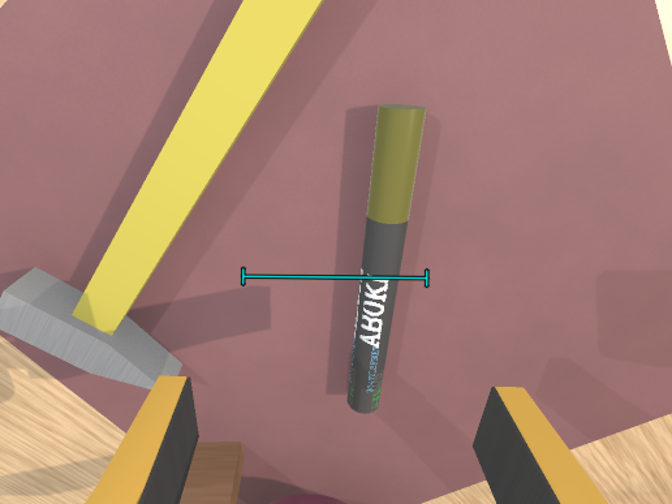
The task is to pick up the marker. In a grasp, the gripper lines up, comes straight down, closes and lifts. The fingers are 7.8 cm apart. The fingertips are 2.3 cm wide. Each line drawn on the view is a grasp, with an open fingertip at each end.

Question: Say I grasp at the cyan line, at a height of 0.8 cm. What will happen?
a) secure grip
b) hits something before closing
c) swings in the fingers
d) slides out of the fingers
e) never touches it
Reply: a
